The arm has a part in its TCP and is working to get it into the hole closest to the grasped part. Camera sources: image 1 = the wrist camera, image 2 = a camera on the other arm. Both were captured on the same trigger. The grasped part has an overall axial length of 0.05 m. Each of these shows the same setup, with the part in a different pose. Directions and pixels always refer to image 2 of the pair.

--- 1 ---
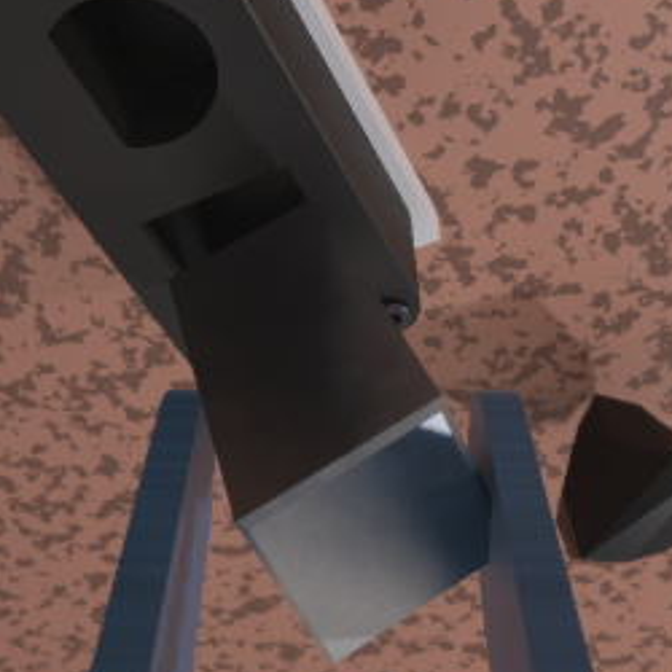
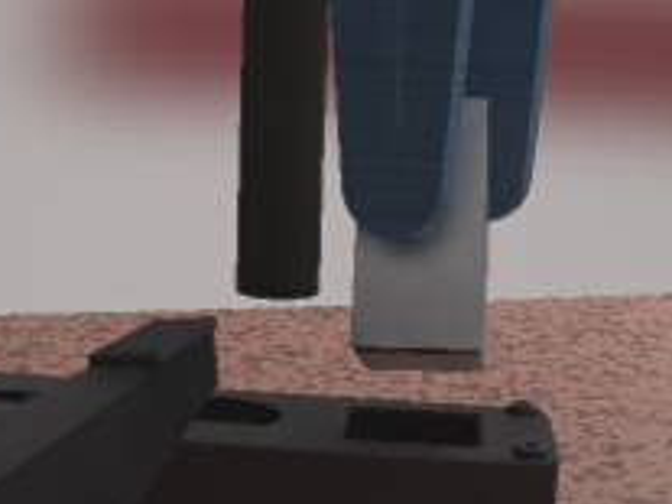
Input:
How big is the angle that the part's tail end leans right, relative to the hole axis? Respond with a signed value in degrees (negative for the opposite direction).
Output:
-1.2

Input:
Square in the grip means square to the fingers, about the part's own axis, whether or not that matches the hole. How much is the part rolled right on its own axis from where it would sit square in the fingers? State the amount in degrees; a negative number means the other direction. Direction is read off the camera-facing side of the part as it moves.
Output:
23.8

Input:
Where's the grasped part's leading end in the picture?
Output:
(420,362)

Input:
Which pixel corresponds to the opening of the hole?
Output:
(412,425)

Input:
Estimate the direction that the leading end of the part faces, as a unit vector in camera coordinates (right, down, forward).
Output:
[-0.05, 0.97, -0.24]

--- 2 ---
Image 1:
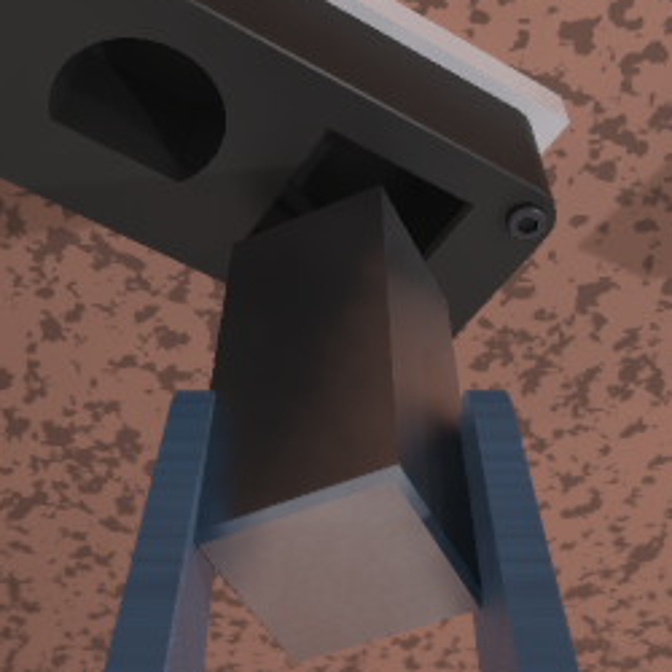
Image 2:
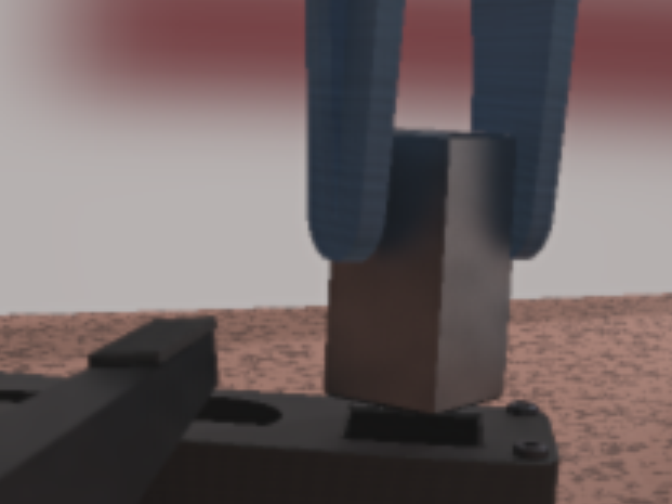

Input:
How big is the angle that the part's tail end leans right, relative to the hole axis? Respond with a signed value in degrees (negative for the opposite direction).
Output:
0.1

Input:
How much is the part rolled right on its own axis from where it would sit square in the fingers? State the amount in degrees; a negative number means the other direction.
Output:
25.9

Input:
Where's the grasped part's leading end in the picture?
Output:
(414,398)

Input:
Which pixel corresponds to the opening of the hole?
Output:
(412,425)

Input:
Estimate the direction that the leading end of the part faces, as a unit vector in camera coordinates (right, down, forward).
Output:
[-0.05, 1.00, 0.08]
